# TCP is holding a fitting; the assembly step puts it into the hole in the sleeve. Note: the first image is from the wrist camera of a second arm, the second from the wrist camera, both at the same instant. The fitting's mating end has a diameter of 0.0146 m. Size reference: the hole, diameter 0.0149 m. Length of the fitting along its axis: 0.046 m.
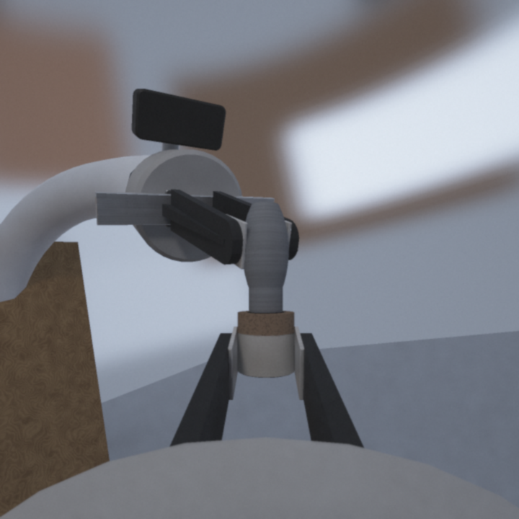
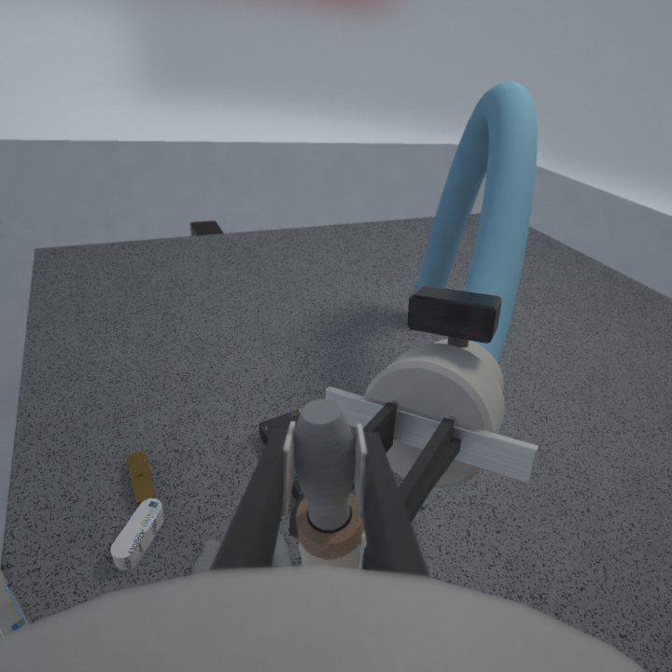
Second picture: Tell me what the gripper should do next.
It's lined up and straight, so push it straight in.
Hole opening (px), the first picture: (265, 312)
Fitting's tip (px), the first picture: (265, 311)
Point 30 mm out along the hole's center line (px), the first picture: (265, 241)
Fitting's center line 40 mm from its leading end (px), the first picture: (265, 218)
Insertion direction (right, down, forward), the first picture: [0.00, 1.00, -0.08]
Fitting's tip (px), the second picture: (329, 513)
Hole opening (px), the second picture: (329, 513)
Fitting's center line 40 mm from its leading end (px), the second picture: (322, 426)
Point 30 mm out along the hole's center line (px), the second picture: (324, 450)
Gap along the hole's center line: 0.2 mm
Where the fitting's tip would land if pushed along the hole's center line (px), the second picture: (329, 513)
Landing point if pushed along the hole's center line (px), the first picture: (265, 312)
